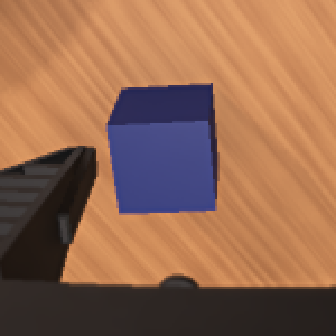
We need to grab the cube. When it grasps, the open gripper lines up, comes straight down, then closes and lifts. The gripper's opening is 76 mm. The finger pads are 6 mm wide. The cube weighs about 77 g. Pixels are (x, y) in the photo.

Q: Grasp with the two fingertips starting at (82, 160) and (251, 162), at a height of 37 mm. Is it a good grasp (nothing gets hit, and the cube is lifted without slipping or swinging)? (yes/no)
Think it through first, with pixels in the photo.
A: Way in: clear.
The fingers overlap it by 7 mm from their tips.
Width at the pads: 44 mm
Once gripped, the pads press on it head-on.
Weight: about 77 g
Center of mass: (166, 147), 1 mm horizontally from the middle of where it's gripped
The pads can hold that.
Answer: yes
